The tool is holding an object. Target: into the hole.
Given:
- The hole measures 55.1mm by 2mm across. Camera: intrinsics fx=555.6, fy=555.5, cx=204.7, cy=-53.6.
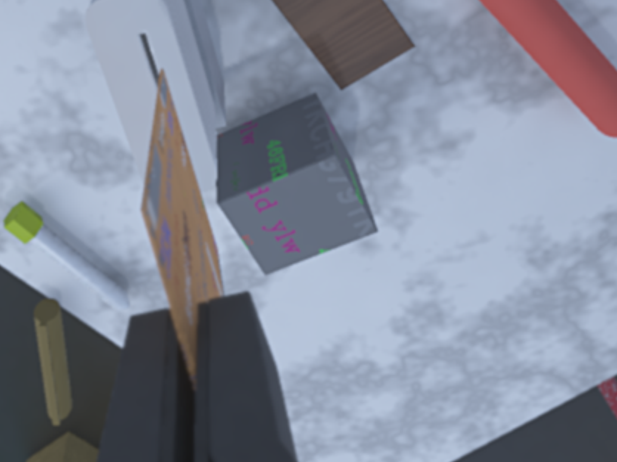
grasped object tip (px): (189, 159)
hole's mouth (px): (166, 107)
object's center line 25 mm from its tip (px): (191, 198)
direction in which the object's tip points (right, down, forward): [-0.05, 0.01, 1.00]
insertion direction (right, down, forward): [0.00, -0.34, 0.94]
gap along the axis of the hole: 23.2 mm
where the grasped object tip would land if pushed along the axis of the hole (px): (191, 109)

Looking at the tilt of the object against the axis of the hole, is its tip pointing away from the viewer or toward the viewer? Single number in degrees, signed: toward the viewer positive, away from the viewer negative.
-20

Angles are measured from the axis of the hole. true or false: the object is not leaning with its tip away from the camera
false

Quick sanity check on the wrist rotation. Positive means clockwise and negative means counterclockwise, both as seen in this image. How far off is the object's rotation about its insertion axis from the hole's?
-2°

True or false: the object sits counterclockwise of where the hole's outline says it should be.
True.

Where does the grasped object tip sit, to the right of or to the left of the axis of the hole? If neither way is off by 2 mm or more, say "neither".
right

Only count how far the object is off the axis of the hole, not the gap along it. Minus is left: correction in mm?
-8.1 mm

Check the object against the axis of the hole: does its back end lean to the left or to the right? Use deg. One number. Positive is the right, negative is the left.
1
